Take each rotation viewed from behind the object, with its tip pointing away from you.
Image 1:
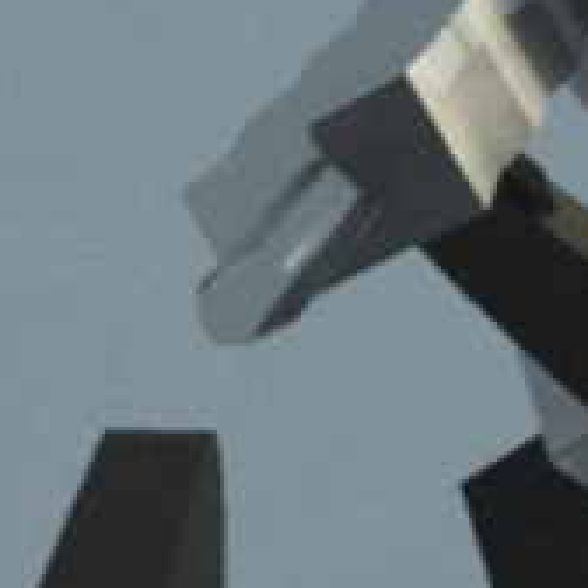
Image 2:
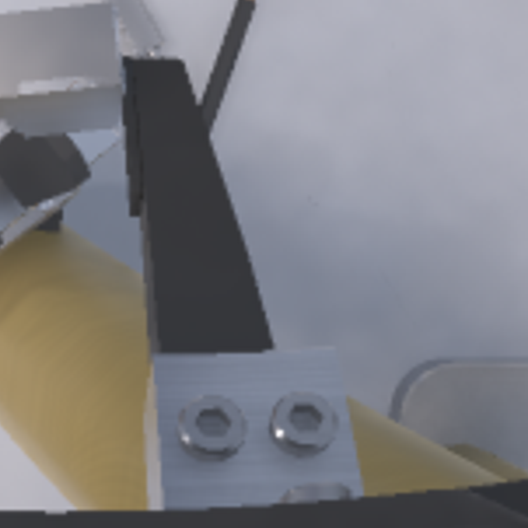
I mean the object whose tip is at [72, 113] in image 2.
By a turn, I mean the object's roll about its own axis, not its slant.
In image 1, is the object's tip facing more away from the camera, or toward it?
Toward
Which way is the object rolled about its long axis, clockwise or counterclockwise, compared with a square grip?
Counterclockwise
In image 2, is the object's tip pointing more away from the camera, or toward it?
Away
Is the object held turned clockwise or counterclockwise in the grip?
Counterclockwise
